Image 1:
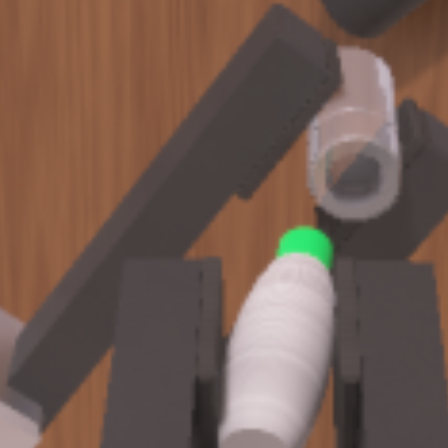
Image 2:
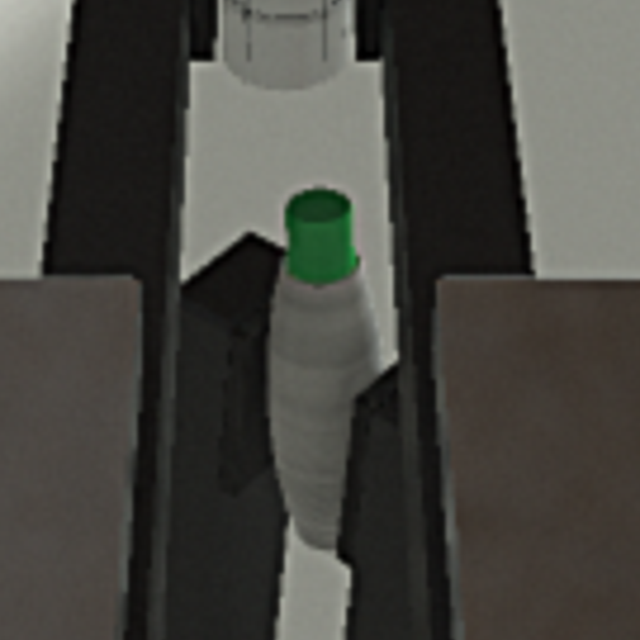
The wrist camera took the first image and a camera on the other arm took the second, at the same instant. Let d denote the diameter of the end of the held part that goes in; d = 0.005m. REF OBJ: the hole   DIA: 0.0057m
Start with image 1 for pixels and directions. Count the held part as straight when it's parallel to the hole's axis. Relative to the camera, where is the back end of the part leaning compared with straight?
Away from the camera
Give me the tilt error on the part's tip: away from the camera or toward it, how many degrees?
Toward the camera, 5.8°
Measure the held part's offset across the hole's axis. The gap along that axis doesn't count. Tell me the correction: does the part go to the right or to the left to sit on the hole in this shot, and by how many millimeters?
To the right, 5 millimeters
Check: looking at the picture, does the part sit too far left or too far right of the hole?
Too far left
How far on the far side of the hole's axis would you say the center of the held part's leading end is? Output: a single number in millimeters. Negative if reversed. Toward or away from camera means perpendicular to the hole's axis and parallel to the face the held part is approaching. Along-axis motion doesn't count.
+2
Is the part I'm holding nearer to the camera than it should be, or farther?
It's farther than it should be.
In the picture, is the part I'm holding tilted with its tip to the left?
No
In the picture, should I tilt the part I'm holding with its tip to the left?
Yes
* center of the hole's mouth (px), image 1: [355, 180]
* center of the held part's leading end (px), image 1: [306, 249]
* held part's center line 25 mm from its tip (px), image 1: [264, 420]
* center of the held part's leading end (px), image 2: [318, 205]
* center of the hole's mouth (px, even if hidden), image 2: [285, 55]
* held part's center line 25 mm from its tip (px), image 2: [330, 479]
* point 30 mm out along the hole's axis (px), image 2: [284, 352]
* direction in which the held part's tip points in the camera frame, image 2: [-0.04, -0.91, -0.41]
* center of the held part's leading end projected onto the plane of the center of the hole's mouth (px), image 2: [320, 94]
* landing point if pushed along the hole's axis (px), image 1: [306, 200]
